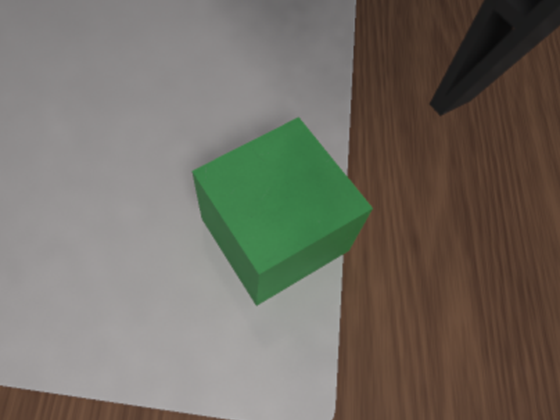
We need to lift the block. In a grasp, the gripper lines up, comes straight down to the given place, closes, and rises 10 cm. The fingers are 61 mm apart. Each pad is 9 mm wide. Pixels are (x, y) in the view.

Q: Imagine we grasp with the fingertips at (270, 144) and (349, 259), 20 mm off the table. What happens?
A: It's held firmly, and lifts cleanly.
